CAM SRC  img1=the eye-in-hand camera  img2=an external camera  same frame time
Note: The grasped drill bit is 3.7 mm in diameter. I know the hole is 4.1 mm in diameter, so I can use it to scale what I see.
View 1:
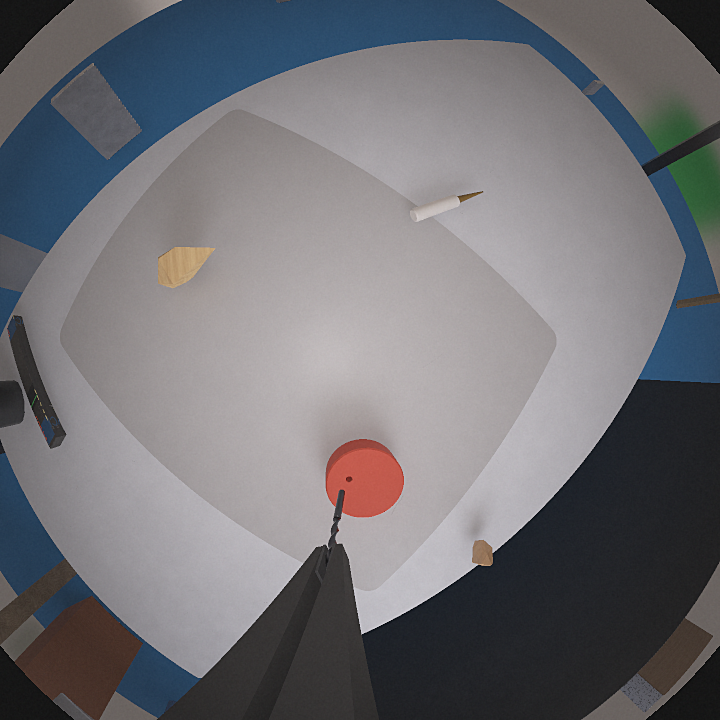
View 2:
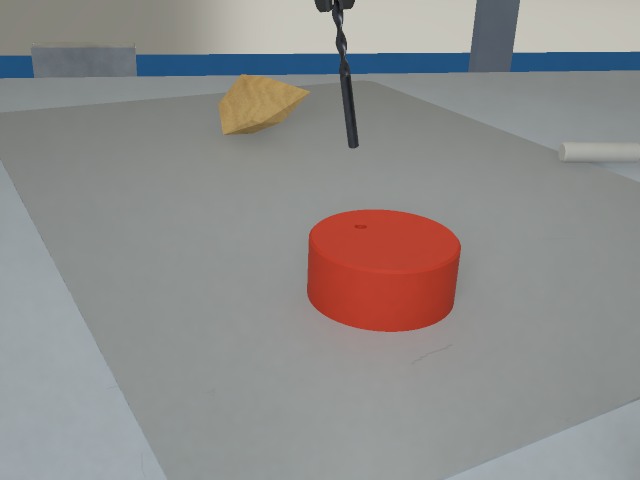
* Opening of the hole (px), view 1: [349, 479]
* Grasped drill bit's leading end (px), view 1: [341, 491]
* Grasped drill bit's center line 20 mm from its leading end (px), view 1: [338, 512]
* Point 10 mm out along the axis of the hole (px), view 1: [350, 485]
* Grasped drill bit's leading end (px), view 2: [353, 147]
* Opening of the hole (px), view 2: [360, 226]
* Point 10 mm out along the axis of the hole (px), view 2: [362, 200]
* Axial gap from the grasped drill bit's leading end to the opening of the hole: 2.73 cm
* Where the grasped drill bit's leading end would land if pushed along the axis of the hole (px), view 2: [349, 219]
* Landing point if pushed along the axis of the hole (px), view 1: [339, 473]

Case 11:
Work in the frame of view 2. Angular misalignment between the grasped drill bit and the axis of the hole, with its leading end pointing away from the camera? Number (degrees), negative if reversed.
3

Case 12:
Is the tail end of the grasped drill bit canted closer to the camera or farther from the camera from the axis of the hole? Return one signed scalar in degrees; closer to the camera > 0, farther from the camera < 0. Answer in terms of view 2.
3

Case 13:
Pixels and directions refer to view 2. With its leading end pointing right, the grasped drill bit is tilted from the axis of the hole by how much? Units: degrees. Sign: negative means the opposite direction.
10

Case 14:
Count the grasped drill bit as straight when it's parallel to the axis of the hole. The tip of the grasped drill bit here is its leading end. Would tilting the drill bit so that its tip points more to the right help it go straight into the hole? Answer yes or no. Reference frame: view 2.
no

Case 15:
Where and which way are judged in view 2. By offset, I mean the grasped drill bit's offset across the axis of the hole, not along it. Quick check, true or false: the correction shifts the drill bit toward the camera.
True

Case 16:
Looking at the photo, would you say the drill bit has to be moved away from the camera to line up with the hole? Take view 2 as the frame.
No
